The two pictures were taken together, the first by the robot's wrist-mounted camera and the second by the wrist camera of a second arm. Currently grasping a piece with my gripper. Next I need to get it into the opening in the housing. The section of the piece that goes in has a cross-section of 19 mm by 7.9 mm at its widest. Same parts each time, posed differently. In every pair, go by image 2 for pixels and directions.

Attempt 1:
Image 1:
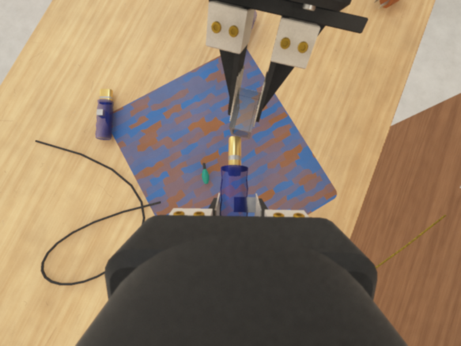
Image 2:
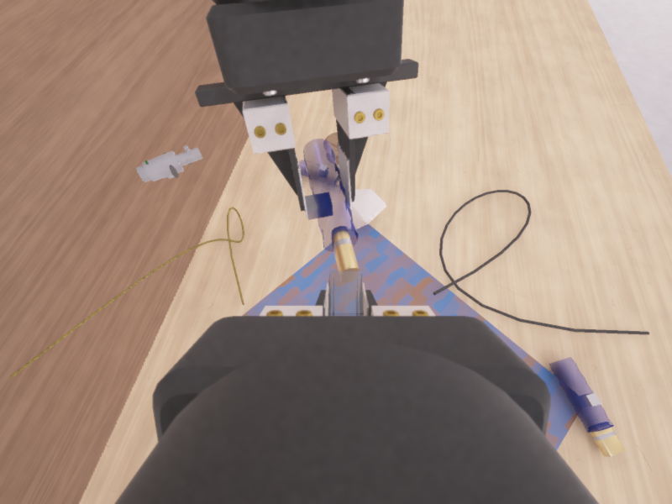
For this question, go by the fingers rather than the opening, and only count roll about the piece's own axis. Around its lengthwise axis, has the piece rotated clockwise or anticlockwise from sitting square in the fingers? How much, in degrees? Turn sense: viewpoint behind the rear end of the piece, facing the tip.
0.0 degrees
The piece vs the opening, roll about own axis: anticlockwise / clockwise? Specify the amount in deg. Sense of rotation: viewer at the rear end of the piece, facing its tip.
0.0 degrees
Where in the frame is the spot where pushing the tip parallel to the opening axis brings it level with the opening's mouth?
(349, 286)
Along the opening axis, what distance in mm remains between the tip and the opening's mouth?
6 mm

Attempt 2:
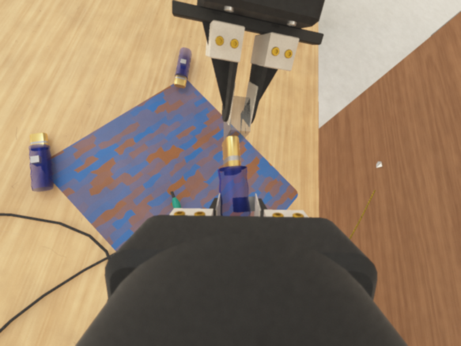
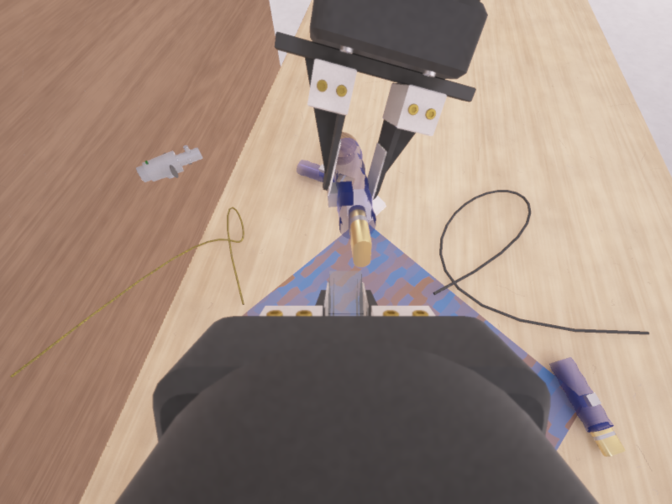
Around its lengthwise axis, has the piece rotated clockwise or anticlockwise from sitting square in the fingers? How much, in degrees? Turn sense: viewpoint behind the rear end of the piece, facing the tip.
Clockwise, 15.7 degrees
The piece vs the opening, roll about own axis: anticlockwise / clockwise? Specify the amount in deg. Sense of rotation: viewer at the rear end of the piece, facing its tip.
Clockwise, 1.7 degrees
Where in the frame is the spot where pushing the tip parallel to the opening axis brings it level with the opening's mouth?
(363, 269)
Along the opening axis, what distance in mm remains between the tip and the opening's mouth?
8 mm
